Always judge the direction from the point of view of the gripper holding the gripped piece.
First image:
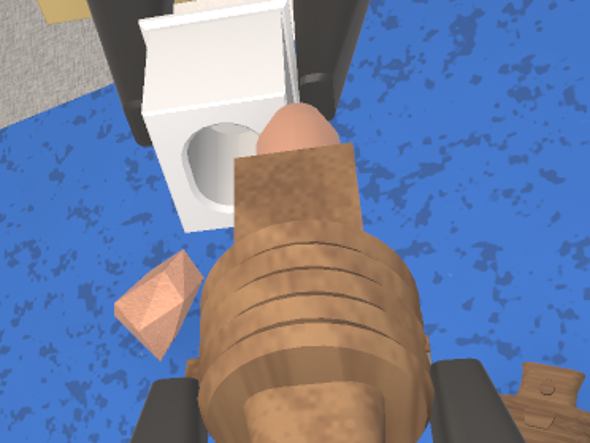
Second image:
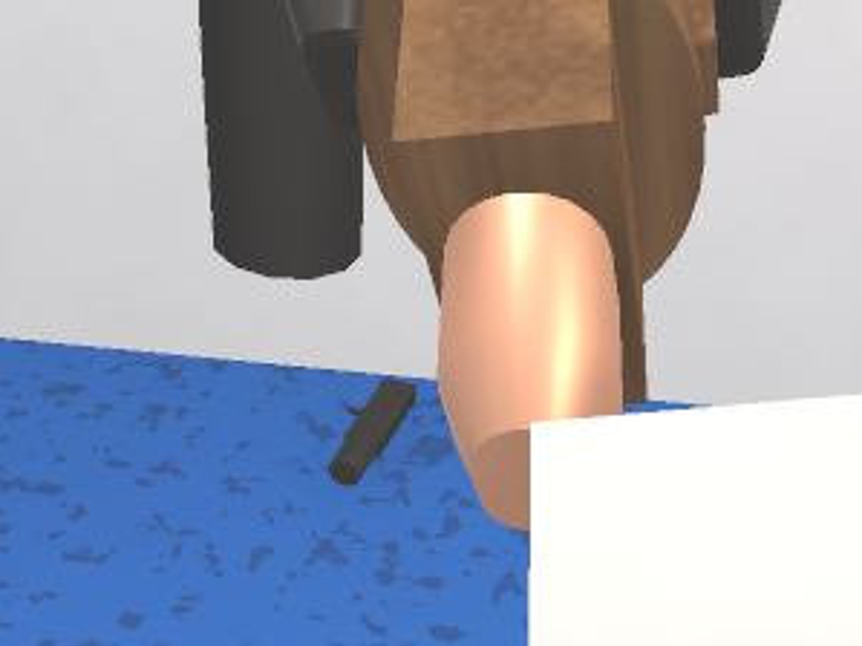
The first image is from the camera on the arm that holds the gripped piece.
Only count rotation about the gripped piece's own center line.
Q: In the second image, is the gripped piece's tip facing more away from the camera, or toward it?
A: Toward
